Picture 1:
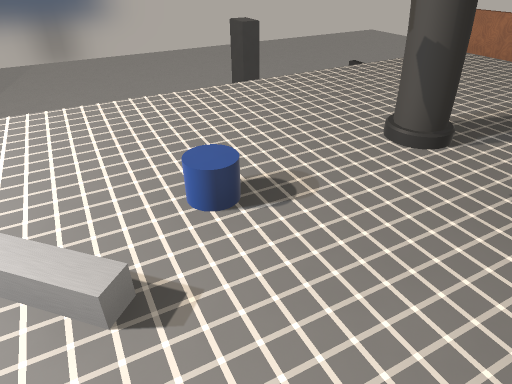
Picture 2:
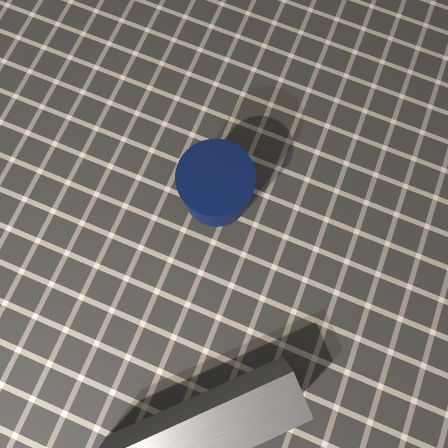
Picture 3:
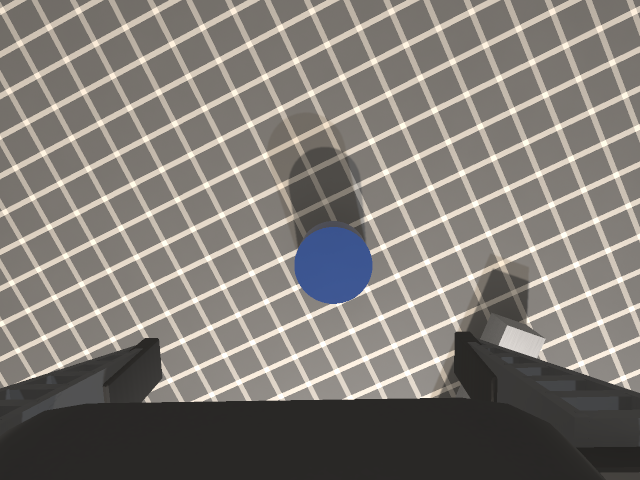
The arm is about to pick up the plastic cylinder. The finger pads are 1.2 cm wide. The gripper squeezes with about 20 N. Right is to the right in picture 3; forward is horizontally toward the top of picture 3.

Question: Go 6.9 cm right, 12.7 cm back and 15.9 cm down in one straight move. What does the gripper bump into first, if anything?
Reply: Nothing
